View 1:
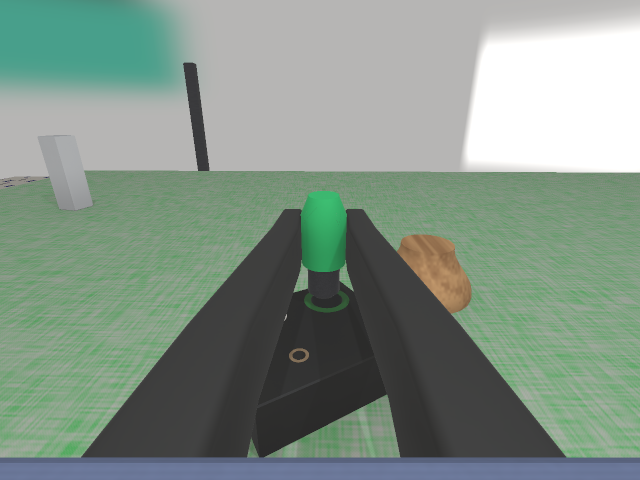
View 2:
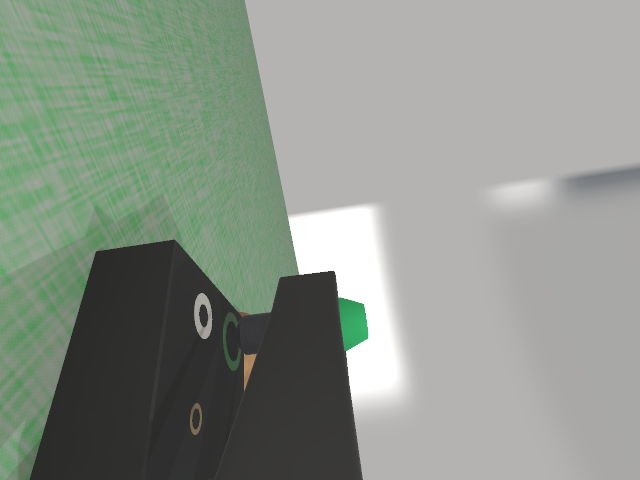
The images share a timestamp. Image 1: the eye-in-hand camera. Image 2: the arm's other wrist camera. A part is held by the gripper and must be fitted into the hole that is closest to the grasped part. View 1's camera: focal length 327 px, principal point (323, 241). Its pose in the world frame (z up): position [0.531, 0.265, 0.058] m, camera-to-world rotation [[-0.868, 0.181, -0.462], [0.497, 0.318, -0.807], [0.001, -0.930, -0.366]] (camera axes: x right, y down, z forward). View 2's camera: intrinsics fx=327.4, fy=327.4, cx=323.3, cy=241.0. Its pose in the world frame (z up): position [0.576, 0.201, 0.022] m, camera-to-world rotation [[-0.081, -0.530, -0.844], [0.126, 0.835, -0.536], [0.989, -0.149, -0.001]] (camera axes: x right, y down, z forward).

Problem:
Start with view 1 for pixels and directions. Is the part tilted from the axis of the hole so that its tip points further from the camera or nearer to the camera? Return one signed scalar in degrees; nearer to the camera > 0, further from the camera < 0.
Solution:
-3
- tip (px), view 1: (323, 292)
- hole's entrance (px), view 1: (326, 299)
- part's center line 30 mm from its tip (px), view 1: (323, 221)
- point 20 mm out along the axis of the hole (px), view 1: (326, 253)
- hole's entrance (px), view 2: (232, 340)
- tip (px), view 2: (240, 335)
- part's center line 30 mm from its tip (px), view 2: (334, 324)
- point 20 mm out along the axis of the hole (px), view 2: (294, 331)
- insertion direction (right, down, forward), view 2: [-0.99, 0.15, 0.00]
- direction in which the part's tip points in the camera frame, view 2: [-0.99, 0.13, 0.04]
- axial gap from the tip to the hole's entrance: 2.8 mm
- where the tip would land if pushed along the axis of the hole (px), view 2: (231, 336)
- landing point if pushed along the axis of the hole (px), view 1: (323, 298)
